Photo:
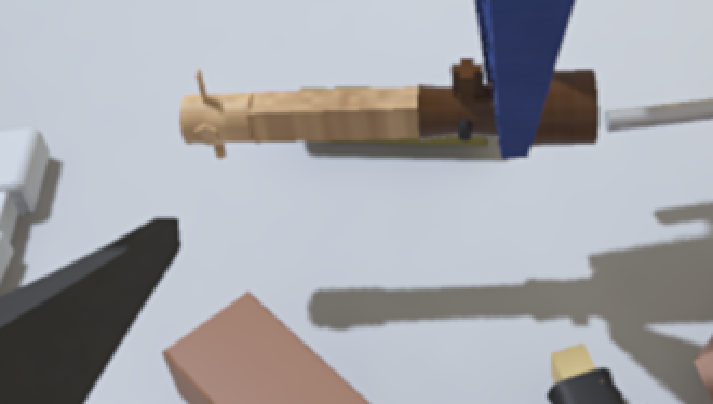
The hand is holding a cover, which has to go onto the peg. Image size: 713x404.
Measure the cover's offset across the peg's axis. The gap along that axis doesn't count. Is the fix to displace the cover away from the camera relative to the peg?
Yes

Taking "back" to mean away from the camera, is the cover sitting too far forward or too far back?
too far forward

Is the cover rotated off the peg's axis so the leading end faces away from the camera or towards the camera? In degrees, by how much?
5° towards

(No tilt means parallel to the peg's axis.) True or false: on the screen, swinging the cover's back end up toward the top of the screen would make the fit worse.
True

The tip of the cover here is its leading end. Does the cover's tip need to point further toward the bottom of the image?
No

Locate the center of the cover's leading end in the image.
[595, 106]

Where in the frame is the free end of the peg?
[605, 121]

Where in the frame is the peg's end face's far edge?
[603, 122]

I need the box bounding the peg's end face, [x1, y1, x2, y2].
[603, 110, 608, 132]

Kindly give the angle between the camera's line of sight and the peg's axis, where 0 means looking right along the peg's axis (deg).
79

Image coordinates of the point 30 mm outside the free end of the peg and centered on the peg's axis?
[475, 137]

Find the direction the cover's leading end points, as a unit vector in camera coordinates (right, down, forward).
[1.00, -0.03, 0.02]

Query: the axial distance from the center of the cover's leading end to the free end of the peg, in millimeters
7

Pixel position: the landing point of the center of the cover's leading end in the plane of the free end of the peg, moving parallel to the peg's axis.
[628, 102]
